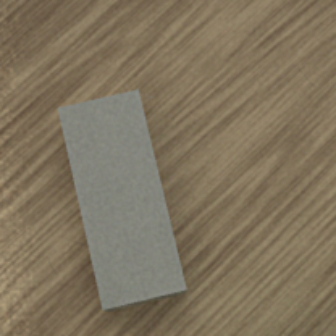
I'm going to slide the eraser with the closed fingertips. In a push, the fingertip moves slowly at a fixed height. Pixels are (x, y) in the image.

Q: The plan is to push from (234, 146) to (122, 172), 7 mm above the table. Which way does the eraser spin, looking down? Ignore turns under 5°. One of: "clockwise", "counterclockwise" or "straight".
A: counterclockwise
